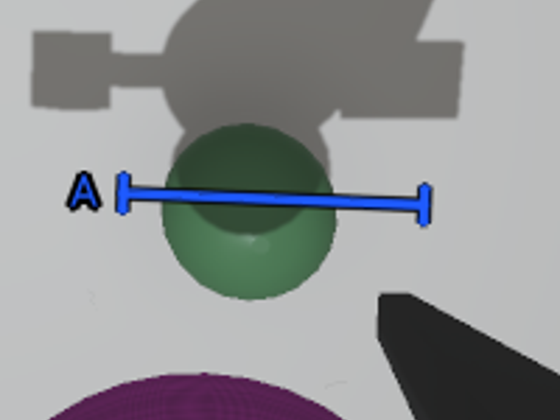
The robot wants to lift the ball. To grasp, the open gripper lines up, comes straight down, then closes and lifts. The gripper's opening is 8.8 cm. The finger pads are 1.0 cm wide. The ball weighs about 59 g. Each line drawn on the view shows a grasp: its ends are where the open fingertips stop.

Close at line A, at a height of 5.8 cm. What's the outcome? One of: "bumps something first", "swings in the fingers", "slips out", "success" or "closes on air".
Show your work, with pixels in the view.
Open fingertips: [123, 193] and [424, 205]
Way in: clear.
Between the pads: nothing. They close 0.2 cm short of it.
Answer: closes on air
